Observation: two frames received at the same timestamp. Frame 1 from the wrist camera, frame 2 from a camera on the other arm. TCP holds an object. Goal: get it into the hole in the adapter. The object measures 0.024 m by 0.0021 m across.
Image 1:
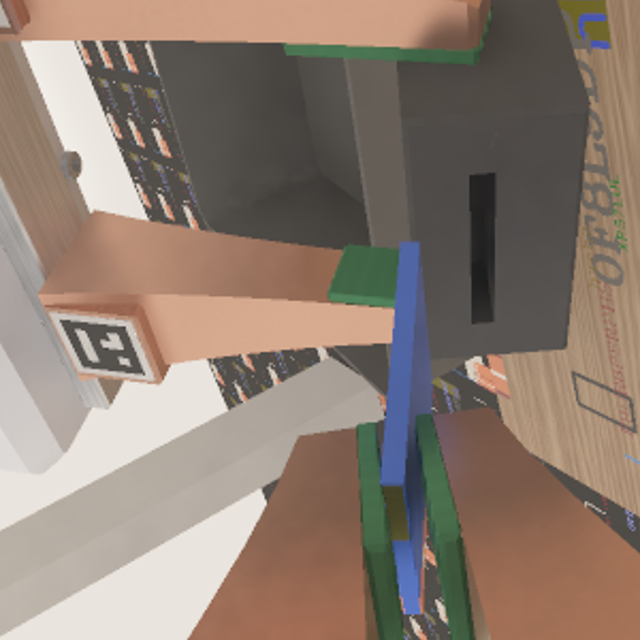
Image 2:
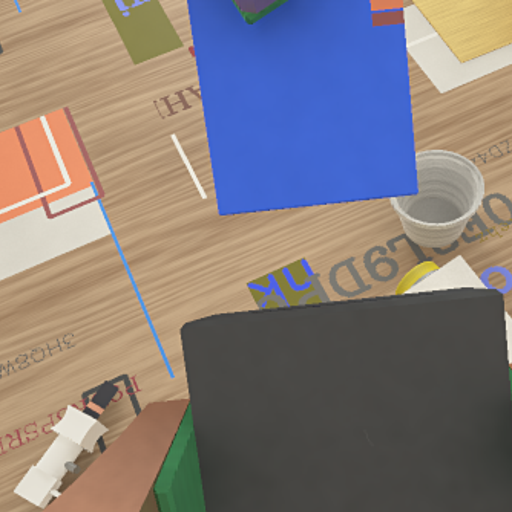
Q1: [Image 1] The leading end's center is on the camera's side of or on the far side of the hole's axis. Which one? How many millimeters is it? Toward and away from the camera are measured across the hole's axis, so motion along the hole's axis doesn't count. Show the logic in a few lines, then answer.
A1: Image 1: leading end at (417, 319), hole at (482, 254)
Image 2: leading end at (319, 205), hole at (343, 303)
Let g be the gap along the axis, d the offset away from image 1's camera, and s the offset to the right in image 1
s ≈ -8.8 mm
In image 1 it looks 6.3 mm out along the axis: 0.66 g + 0.75 d + 0.04 s = 6.3
In image 2 it looks 12.1 mm out along the axis: 1.0 g + 0.04 s = 12.1
Solving: g = 12.5 mm, d = -2.1 mm
So: 2.1 mm to the camera's side
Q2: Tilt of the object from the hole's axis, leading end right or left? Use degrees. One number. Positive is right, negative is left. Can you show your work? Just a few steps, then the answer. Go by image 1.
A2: Leading end at (417, 319)
30 mm back along its center line: (404, 538)
If it were straight, that would be at (434, 537)
The difference has a component of 29.4 px left
At about 10.28 px/mm, that's 29.4 / 10.28 = 2.9 mm
Its tail end leans asin(2.9 / 30) = 6° that way, so its leading end points right
So: 6
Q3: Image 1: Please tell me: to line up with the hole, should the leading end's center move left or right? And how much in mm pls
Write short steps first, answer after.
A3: Leading end at (417, 319), hole at (482, 254)
Gap along the axis ≈ 12.4 mm
Pushed straight in, it lands at (412, 250)
Its miss has a component of 69.3 px left
Scale that way ≈ 7.84 px/mm
Offset = 69.3 / 7.84 = 8.8 mm
So: 8.8 mm right
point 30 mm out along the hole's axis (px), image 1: (510, 439)
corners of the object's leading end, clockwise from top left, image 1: (400, 241), (419, 240), (432, 385), (416, 385)
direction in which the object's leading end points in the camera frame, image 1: [0.05, -0.75, 0.65]
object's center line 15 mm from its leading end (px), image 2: (304, 73)
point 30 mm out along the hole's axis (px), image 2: (318, 75)
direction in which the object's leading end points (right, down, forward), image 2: [0.11, 0.97, 0.23]
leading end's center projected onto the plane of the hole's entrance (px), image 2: (330, 307)
